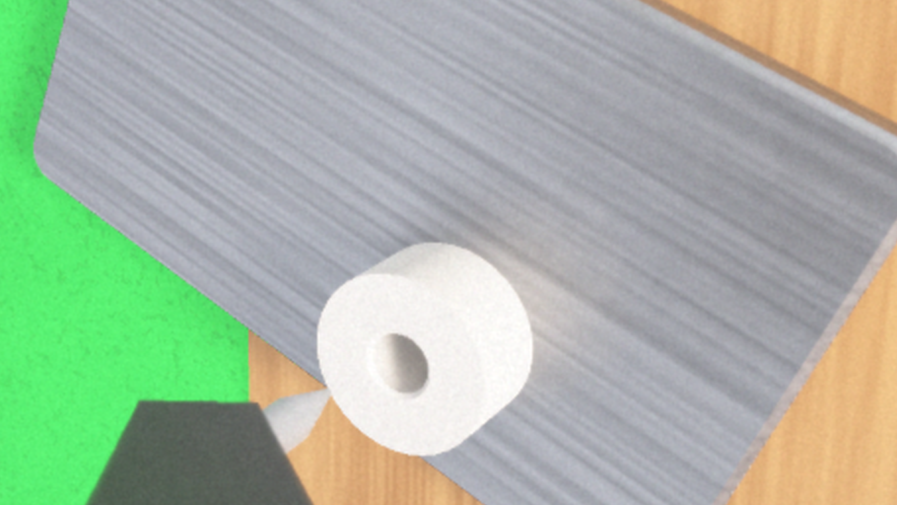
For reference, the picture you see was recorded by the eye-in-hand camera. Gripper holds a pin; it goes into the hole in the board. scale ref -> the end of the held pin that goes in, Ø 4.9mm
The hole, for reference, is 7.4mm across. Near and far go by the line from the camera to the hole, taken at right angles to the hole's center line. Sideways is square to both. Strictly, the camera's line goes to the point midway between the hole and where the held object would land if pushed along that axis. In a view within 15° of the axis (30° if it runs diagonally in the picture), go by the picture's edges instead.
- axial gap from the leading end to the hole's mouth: 14.3 mm
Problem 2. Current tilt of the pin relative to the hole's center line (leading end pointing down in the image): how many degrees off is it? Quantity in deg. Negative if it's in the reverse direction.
-1.1
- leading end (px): (328, 391)
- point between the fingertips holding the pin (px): (197, 445)
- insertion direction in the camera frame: [0.62, -0.26, 0.74]
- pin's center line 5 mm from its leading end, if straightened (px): (302, 409)
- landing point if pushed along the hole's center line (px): (398, 344)
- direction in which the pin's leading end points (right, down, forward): [0.60, -0.27, 0.75]
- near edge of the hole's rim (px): (418, 351)
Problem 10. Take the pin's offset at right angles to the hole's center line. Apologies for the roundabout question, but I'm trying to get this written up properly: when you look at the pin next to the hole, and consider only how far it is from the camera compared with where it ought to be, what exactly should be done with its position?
Move it farther from the camera
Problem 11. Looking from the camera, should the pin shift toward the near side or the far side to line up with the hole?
Far side
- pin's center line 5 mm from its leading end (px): (303, 410)
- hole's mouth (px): (397, 365)
